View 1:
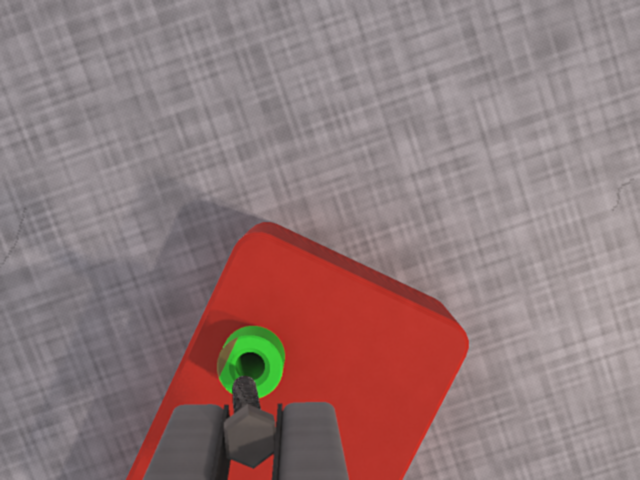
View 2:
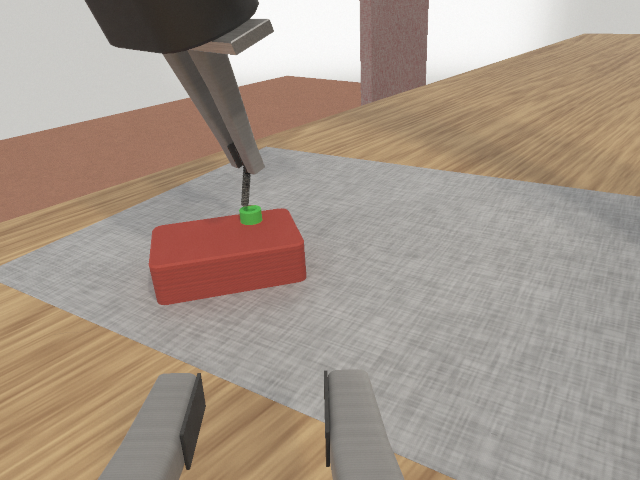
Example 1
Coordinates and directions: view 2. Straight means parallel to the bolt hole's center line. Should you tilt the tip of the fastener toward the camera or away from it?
toward
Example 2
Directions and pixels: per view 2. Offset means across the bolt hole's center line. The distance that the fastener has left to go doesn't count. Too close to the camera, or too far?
Too close.
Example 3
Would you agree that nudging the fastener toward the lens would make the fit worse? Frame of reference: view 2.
Yes
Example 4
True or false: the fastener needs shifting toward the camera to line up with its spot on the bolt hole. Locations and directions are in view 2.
False
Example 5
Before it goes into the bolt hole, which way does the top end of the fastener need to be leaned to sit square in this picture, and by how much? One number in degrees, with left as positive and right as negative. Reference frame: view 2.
9.8°
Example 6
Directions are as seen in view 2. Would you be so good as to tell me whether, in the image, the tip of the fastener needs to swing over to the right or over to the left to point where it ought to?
It needs to swing 9.8° over to the right.
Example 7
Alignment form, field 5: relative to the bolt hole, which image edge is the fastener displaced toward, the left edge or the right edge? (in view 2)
Left edge
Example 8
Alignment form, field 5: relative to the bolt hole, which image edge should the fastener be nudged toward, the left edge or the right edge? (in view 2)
Right edge
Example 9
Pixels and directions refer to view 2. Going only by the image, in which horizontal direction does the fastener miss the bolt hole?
Leftward
